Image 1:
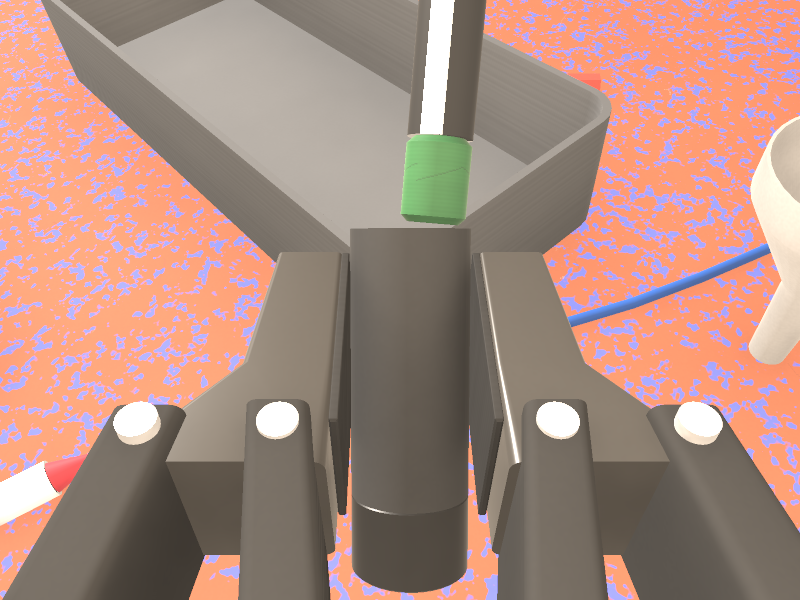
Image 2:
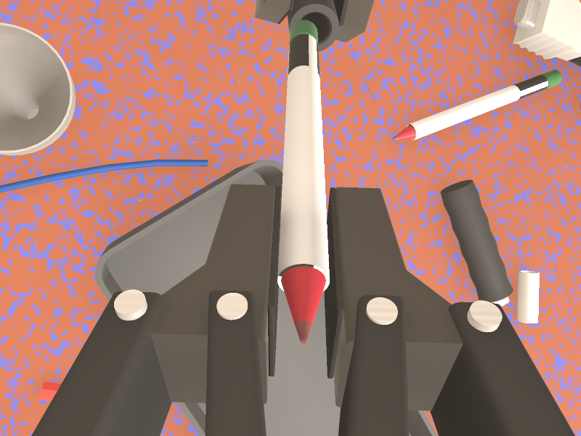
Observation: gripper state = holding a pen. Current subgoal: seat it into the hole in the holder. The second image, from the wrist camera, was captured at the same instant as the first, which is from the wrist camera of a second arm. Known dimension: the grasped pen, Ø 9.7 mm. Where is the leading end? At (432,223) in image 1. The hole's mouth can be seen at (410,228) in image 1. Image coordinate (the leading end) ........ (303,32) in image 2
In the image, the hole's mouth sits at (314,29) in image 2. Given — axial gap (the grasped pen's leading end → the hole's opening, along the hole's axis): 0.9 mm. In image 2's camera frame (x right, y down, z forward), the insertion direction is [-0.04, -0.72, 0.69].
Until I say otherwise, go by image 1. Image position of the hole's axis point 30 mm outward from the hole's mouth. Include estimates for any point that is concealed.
(410,18)
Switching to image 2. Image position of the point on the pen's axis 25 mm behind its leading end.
(303,65)
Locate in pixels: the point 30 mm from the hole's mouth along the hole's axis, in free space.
(322,73)
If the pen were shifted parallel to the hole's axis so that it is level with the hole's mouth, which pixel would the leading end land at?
(303,31)
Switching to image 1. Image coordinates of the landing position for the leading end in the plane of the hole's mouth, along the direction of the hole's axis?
(432,229)
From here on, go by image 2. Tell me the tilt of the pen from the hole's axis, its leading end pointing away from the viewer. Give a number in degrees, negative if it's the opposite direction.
4
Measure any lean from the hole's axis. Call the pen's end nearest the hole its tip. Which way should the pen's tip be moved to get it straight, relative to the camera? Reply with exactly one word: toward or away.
toward
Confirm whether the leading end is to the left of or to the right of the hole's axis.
Left
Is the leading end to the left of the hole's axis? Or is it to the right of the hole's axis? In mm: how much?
Left, 4 mm
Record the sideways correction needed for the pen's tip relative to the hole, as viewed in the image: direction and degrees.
Left, 3°
